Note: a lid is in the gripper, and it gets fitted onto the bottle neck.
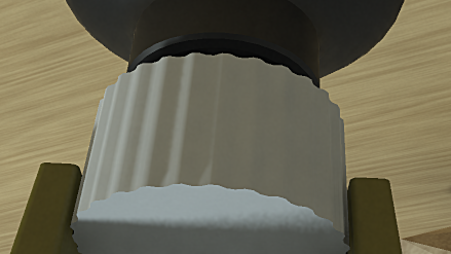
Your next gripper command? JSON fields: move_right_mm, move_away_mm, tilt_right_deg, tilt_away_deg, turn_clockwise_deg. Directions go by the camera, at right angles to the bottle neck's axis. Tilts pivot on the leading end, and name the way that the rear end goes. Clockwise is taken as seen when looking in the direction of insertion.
{"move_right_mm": -0.2, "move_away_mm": 0.3, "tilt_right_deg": 0, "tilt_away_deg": 0, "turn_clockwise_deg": 0}
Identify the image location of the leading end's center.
(220, 126)
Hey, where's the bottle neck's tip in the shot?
(222, 96)
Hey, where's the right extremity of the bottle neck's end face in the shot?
(315, 103)
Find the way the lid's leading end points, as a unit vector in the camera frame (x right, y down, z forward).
[0.05, -0.71, 0.70]
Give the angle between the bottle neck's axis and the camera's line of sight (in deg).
57.0 degrees
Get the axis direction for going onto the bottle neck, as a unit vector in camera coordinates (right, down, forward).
[0.05, -0.71, 0.70]
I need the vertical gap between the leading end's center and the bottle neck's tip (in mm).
5.5 mm
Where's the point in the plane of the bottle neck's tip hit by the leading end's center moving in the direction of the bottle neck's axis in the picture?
(223, 95)
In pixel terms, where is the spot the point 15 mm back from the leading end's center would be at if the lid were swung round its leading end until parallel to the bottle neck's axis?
(212, 224)
